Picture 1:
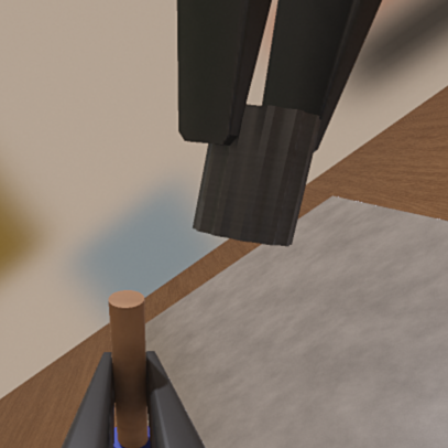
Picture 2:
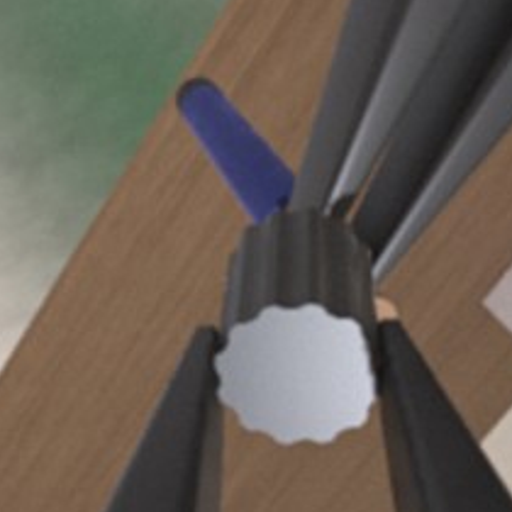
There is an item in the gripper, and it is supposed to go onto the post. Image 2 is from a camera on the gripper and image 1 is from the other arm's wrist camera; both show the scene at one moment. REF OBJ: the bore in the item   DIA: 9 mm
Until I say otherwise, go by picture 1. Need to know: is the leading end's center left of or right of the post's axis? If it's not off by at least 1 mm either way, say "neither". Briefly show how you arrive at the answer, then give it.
Leading end at (240, 236), post at (126, 298)
Gap along the axis ≈ 18.4 mm
Pushed straight on, it lands at (235, 314)
Its miss has a component of 108.8 px right
Scale that way ≈ 4.4 px/mm
Offset = 108.8 / 4.4 = 24.7 mm
Final answer: Right
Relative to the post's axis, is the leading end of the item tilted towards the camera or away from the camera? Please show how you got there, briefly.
If it were straight, the item would be seen about 69° from end-on
It's seen about 85° from end-on
Its back end leans 85 - 69 = 16° away from the camera, so its leading end points towards the camera
Final answer: Towards
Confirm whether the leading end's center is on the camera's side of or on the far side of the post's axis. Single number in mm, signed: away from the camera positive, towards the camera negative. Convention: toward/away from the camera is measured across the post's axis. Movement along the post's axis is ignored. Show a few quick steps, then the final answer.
Picture 1: leading end at (240, 236), post at (126, 298)
Picture 2: leading end at (300, 270), post at (371, 322)
Let g be the gap along the axis, d the offset away from picture 1's camera, and s the offset to the right in picture 1
s ≈ 24.7 mm
In picture 1 it looks 11.6 mm out along the axis: 0.88 g + 0.48 d - 0.06 s = 11.6
In picture 2 it looks -3.3 mm across the axis (right is positive): -0.93 d - 0.37 s = -3.3
Solving: g = 18.3 mm, d = -6.3 mm
Final answer: -6.3
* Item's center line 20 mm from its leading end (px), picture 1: (262, 134)
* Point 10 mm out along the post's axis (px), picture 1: (124, 260)
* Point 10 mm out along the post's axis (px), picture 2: (394, 351)
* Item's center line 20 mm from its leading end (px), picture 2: (298, 357)
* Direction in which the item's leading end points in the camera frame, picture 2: [0.09, -0.39, 0.92]
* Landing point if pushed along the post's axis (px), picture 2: (266, 222)
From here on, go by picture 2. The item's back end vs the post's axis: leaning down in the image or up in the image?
Down
